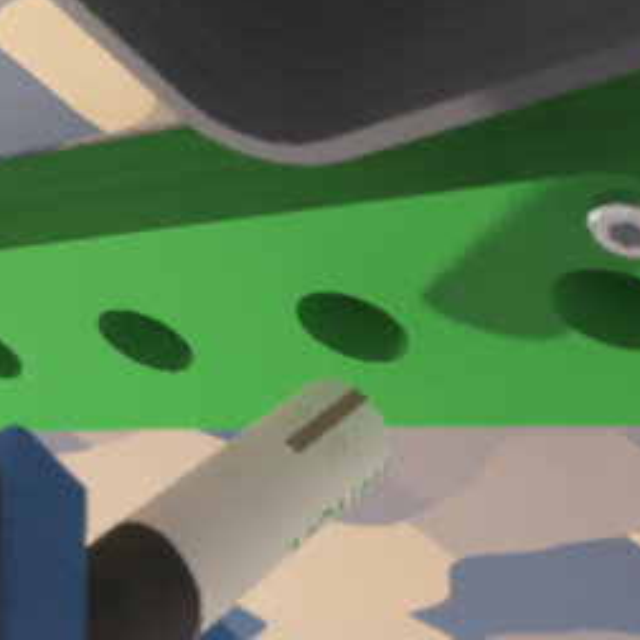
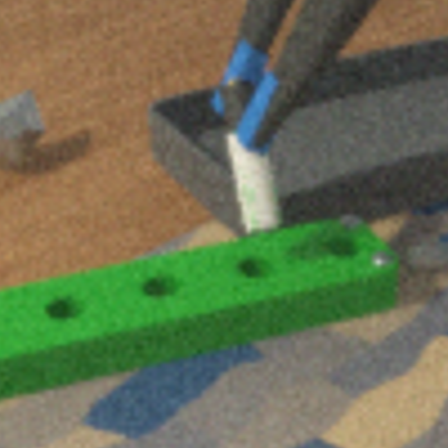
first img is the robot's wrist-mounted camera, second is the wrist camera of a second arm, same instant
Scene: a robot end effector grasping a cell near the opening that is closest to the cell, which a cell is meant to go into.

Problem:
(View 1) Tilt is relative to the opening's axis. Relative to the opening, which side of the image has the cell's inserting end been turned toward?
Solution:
Right
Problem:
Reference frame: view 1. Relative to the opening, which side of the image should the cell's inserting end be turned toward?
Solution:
Left
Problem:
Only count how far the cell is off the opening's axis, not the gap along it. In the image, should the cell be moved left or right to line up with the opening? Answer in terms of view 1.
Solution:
Left
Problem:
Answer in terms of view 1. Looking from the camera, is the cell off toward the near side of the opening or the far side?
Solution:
Near side
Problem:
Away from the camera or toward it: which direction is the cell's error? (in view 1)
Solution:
Toward the camera.
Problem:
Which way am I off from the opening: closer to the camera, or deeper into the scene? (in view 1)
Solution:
Closer to the camera.
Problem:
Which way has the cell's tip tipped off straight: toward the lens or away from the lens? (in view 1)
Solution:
Away from the lens, by 26°.
